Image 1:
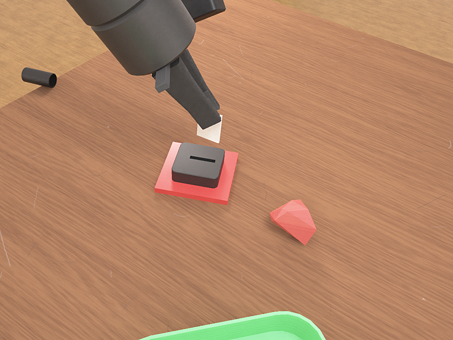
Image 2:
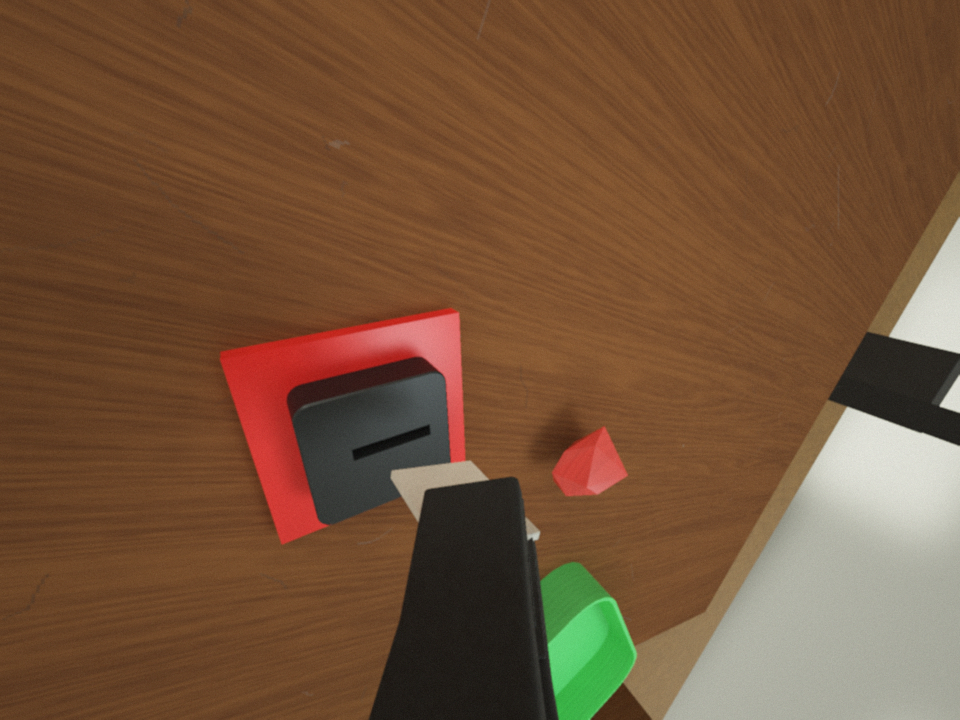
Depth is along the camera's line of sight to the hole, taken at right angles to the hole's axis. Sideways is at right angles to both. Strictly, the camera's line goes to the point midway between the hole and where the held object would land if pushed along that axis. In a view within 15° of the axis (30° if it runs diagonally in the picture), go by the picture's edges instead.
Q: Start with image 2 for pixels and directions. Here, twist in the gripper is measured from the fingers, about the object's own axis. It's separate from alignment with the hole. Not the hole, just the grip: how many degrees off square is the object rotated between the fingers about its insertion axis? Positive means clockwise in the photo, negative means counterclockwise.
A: 31°

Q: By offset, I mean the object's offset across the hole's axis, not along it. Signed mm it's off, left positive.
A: -5.1 mm

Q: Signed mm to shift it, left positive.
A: 5.1 mm

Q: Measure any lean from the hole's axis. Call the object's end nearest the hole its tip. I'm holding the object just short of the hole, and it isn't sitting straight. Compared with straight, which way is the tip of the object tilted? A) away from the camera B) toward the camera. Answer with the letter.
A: A

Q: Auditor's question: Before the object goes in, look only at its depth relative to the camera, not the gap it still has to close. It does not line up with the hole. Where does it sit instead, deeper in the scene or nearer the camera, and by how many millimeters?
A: Nearer the camera, 3.3 mm

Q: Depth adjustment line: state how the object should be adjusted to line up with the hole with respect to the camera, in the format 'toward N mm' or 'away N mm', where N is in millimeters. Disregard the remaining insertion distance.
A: away 3.3 mm

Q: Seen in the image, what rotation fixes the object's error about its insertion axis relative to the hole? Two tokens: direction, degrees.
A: anticlockwise 16

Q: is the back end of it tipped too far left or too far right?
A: right

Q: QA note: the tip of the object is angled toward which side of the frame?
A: Left

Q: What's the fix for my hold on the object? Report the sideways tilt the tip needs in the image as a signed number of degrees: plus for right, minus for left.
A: 2°
